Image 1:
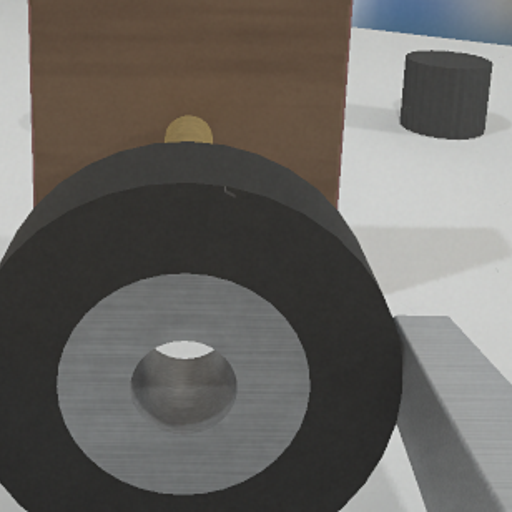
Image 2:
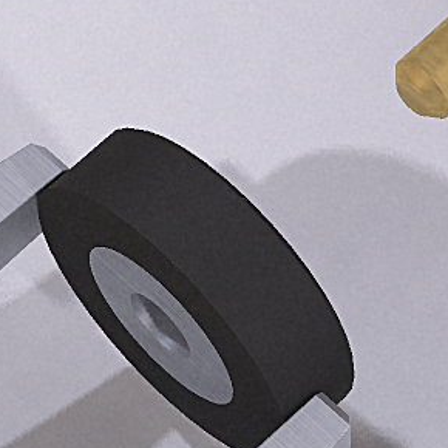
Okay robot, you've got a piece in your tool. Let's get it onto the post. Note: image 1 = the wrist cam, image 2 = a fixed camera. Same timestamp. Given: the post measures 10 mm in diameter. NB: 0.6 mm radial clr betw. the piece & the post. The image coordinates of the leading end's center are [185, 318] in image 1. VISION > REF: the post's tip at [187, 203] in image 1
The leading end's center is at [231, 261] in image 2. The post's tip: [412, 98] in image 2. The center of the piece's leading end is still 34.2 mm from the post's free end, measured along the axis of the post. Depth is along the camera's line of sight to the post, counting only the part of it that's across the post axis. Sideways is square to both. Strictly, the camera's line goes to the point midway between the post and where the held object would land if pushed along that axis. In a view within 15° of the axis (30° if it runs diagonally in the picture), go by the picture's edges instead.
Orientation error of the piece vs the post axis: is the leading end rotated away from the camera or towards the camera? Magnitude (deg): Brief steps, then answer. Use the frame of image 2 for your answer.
If it were straight, the piece would be seen about 72° from end-on
It's seen about 72° from end-on
Its tail end leans 72 - 72 = 0°
Answer: 0°

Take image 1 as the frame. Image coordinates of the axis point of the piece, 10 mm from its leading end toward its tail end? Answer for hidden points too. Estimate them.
[184, 371]

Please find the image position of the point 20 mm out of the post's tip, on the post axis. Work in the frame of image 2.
[307, 193]

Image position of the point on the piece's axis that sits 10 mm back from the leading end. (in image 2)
[176, 311]

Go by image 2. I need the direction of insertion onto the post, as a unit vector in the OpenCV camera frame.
[0.69, -0.61, 0.39]

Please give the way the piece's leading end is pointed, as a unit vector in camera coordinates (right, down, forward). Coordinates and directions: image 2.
[0.69, -0.61, 0.39]

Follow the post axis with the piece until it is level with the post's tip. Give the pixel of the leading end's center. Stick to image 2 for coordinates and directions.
[412, 98]

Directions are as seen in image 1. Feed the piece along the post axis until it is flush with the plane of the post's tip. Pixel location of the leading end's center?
[187, 201]
